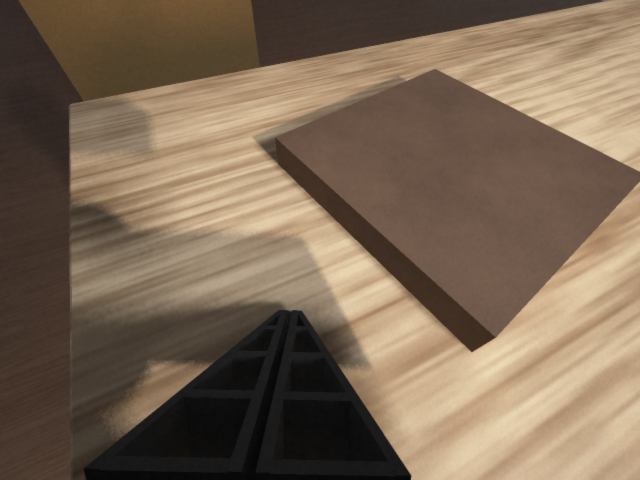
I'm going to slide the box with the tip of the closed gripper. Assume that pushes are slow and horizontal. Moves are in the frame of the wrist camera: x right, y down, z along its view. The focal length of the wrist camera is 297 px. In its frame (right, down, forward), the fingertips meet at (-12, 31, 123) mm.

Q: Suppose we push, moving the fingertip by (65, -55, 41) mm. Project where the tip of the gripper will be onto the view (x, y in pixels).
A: (415, 197)

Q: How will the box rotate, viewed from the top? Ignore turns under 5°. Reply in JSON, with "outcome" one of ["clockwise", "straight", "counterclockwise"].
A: {"outcome": "straight"}
